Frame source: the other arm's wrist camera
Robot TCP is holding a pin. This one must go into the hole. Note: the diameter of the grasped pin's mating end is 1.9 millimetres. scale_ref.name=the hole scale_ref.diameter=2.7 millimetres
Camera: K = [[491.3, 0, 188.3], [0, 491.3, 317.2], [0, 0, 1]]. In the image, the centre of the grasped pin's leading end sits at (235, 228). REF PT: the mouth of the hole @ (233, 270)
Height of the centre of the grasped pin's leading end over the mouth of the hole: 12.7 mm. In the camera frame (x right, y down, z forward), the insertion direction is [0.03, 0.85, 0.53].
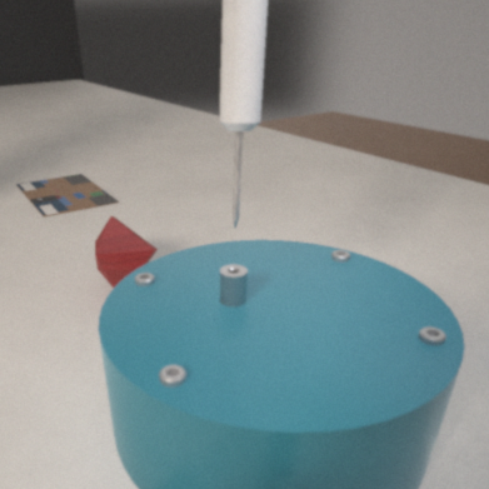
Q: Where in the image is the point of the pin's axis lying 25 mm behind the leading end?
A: (239, 131)

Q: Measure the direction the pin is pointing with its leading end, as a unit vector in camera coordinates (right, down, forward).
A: [0.00, 0.90, 0.44]

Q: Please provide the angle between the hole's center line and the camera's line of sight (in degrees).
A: 64

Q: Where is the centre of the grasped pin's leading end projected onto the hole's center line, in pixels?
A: (234, 228)

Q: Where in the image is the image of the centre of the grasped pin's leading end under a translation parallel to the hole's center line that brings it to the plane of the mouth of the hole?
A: (234, 270)

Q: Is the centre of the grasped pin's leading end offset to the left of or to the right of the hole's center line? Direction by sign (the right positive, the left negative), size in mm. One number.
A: 0.2

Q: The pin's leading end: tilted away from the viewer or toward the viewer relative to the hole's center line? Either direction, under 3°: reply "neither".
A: toward

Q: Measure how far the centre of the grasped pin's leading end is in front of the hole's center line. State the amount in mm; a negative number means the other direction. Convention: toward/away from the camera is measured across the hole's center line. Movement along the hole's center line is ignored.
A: -0.3

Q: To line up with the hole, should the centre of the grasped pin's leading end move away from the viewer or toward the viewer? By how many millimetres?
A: 0.3 mm toward

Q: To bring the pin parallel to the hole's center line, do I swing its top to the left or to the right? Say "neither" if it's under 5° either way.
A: neither
